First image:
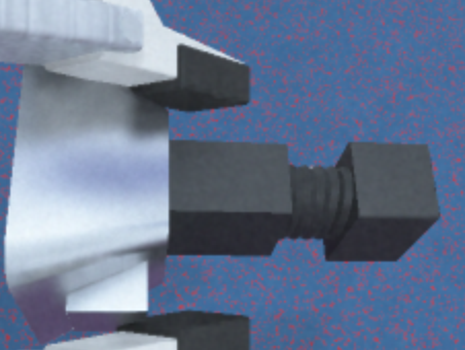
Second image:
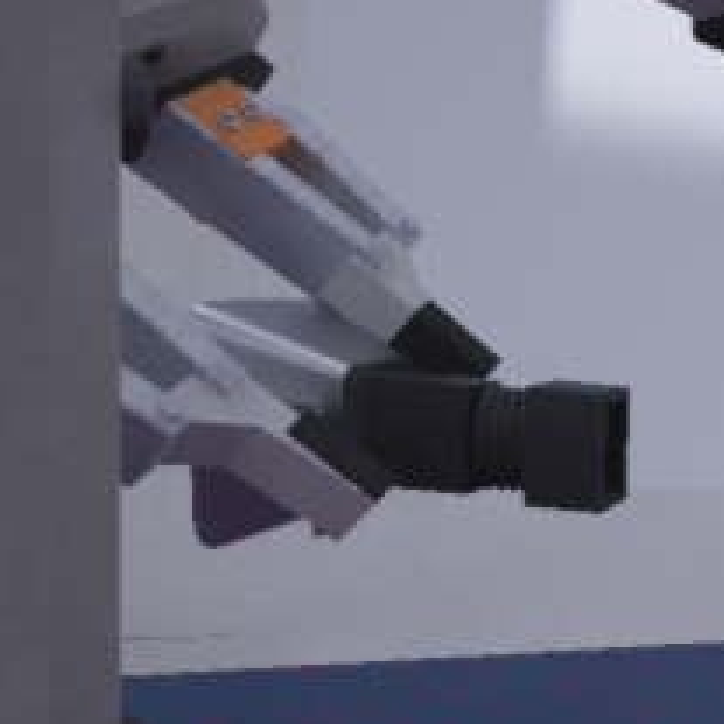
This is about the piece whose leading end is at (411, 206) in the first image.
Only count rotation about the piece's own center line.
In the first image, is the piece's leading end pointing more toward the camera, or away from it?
away
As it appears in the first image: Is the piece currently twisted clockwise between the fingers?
no
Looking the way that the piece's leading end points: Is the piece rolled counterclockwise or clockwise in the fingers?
counterclockwise
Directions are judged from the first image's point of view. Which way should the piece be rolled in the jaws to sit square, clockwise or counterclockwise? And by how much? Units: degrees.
23.3° clockwise
